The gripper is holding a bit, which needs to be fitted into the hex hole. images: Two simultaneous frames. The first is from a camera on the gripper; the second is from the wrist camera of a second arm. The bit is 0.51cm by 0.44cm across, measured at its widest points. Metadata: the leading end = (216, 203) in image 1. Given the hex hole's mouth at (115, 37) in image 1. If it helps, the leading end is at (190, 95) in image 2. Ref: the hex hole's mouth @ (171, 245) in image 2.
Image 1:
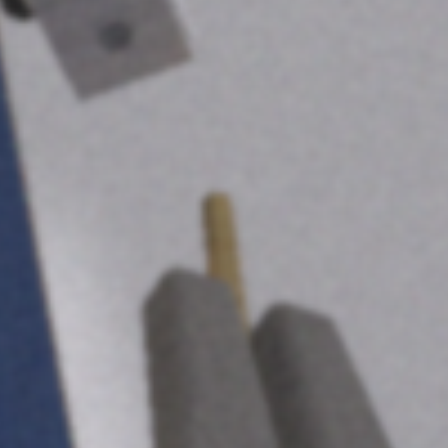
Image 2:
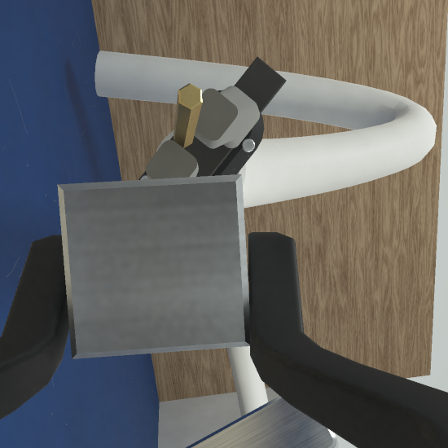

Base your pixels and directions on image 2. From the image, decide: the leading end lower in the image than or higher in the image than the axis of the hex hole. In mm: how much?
27 mm higher

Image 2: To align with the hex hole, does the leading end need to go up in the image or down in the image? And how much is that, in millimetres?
27 mm down

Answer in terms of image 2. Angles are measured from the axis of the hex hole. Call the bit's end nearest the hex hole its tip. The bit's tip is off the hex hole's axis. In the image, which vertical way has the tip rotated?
Up

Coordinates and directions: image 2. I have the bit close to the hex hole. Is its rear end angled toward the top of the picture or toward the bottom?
Bottom

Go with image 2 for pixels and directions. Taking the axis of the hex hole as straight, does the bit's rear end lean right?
no

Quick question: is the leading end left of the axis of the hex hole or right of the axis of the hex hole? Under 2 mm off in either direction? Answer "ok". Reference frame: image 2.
right

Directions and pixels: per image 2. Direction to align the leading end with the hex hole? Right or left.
left
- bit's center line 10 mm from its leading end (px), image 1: (221, 244)
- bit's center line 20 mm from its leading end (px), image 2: (185, 122)
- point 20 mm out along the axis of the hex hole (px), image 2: (177, 237)
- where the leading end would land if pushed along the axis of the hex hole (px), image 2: (188, 85)
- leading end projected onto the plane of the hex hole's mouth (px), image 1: (201, 153)

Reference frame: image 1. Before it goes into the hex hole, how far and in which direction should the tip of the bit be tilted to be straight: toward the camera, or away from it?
7° toward the camera
